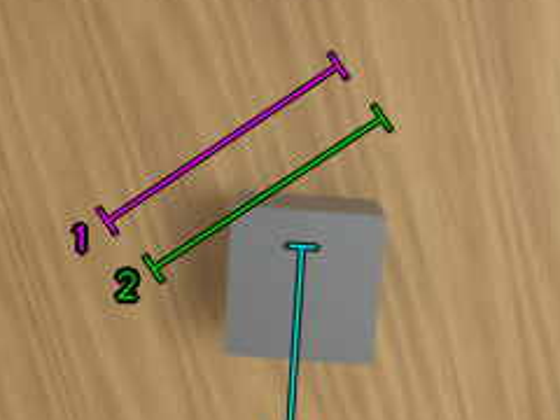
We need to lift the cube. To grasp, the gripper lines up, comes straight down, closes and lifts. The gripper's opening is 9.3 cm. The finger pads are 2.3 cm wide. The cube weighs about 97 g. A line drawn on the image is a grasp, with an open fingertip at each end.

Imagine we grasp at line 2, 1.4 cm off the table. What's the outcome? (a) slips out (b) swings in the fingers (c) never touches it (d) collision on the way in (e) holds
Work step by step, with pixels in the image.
Open fingertips: [153, 268] and [382, 118]
Way in: clear.
The fingers overlap it by 3.4 cm from their tips.
They meet a corner or a slope.
That's too steep for friction to hold.
Answer: a
